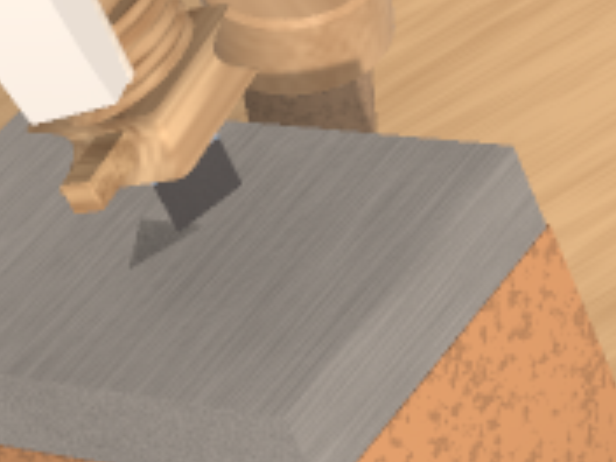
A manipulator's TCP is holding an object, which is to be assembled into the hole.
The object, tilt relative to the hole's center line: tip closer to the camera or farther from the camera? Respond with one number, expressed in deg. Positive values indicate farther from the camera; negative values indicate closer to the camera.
-3.8
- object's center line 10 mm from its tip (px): (166, 143)
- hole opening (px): (157, 237)
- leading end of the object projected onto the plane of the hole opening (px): (223, 259)
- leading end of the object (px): (197, 204)
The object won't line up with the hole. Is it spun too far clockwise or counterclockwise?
It's spun 13.4° too far counterclockwise.
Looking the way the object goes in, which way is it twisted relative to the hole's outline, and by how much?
Counterclockwise, 13.4°
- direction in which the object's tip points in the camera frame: [0.37, 0.83, 0.42]
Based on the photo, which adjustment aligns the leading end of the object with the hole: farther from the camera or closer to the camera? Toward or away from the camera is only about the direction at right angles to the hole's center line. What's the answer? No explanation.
farther
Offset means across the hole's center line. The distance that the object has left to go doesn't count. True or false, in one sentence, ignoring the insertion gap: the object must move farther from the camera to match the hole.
True, it must move farther from the camera.
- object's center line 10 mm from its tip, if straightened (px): (169, 144)
